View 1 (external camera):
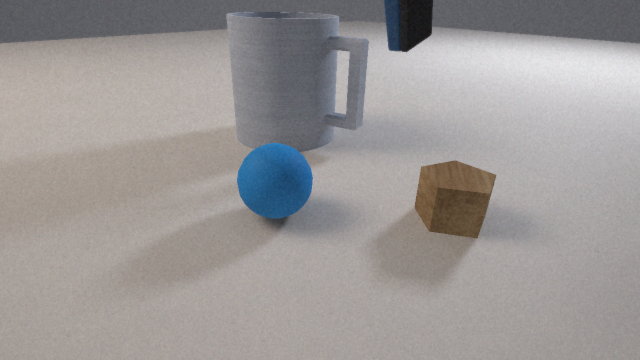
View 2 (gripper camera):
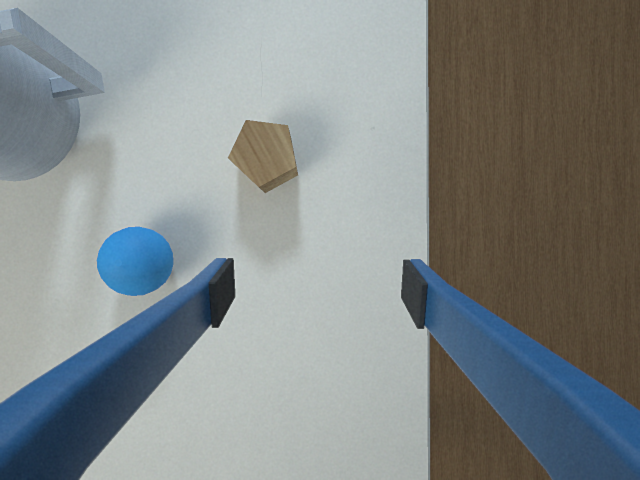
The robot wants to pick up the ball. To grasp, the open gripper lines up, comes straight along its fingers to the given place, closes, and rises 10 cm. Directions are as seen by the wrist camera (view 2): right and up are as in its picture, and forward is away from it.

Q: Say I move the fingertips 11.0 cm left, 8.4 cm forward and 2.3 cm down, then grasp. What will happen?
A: A finger catches its edge, and pushes it aside.

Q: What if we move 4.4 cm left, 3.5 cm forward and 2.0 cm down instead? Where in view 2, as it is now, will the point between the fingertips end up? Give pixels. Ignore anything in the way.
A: (227, 312)

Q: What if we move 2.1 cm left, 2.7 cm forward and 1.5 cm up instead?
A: (273, 238)

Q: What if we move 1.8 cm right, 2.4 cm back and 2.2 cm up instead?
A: (374, 216)

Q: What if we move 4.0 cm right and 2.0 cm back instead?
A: (436, 284)

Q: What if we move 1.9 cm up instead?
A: (318, 229)

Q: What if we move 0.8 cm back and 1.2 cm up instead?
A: (318, 247)
